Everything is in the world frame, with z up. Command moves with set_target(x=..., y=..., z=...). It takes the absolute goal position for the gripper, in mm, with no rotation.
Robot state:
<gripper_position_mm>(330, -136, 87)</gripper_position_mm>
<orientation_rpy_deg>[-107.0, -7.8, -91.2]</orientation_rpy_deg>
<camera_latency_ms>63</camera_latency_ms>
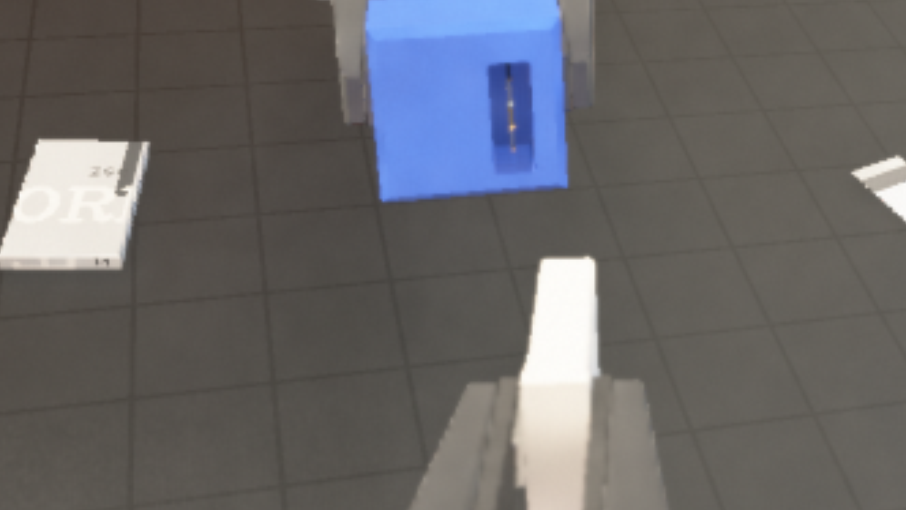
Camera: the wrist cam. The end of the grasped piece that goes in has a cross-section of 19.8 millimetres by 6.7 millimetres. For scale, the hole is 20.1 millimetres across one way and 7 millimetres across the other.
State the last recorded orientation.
[-107.0, -7.8, -91.2]

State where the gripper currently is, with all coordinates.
(330, -136, 87)

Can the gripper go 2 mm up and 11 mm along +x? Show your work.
Now at (330, -136, 87)
Move by (11, 0, 2)
x: 330 + 11 = 341
y: -136 + 0 = -136
z: 87 + 2 = 89
Answer: set_target(x=341, y=-136, z=89)
